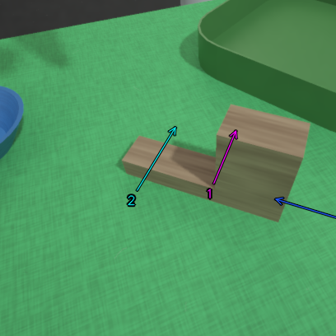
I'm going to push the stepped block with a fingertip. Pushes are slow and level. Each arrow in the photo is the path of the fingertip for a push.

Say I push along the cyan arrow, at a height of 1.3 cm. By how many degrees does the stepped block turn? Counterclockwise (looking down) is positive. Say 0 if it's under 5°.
-38
